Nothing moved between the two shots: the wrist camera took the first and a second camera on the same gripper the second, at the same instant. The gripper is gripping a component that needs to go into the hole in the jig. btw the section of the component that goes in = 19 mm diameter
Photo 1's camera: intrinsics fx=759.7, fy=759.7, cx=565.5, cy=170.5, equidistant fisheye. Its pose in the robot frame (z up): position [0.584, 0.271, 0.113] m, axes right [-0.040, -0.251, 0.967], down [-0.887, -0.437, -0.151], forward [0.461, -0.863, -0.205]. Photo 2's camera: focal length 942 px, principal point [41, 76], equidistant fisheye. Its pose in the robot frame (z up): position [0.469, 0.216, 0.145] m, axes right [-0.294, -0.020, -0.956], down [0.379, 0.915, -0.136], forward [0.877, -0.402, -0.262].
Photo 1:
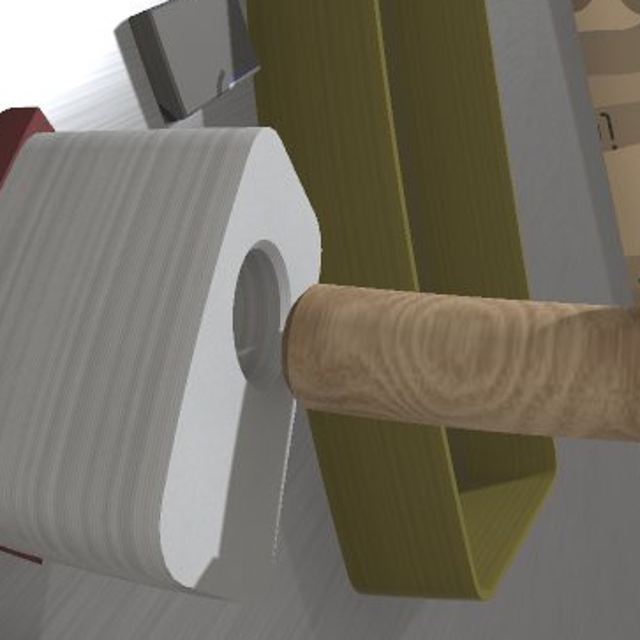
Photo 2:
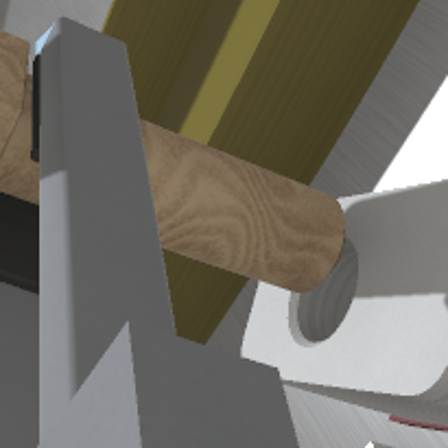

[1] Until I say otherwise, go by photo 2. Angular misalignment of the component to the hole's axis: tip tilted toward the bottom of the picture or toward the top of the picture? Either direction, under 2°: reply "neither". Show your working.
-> Tip at [318, 246]
50 mm back along its center line: [82, 158]
If it were straight, that would be at [75, 152]
The difference has a component of 4.1 px toward the bottom of the picture
At about 6.07 px/mm, that's 4.1 / 6.07 = 0.7 mm
Its back end leans asin(0.7 / 50) = 1° that way, so its tip points toward the top of the picture
Final answer: neither
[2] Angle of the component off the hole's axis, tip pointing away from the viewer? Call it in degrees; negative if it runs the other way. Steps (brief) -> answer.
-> If it were straight, the component would be seen about 59° from end-on
It's seen about 54° from end-on
Its back end leans 59 - 54 = 5° toward the viewer, so its tip points away from the viewer
Final answer: 5
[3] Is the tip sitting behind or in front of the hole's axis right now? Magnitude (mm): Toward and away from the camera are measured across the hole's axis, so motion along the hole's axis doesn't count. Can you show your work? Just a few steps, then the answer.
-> Photo 2: tip at [318, 246], hole at [321, 290]
Photo 1: tip at [302, 344], hole at [264, 315]
Let g be the gap along the axis, d the offset away from photo 2's camera, and s the offset downward in photo 2
s ≈ -7.6 mm
In photo 2 it looks 3.4 mm out along the axis: 0.85 g + 0.53 d + 0.01 s = 3.4
In photo 1 it looks 4.1 mm across the axis (down is positive): -0.78 d - 0.62 s = 4.1
Solving: g = 3.6 mm, d = 0.8 mm
Final answer: behind, 0.8 mm
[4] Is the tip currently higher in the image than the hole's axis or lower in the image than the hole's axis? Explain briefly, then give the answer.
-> Tip at [318, 246], hole at [321, 290]
Gap along the axis ≈ 3.7 mm
Pushed straight in, it lands at [334, 251]
Its miss has a component of 40.9 px toward the top of the picture
Scale that way ≈ 5.39 px/mm
Offset = 40.9 / 5.39 = 7.6 mm
Final answer: higher
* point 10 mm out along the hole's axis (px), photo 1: [329, 318]
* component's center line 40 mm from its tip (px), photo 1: [567, 370]
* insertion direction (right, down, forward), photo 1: [-1.00, 0.00, 0.01]
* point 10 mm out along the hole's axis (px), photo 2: [278, 275]
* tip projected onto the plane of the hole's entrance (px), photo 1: [280, 343]
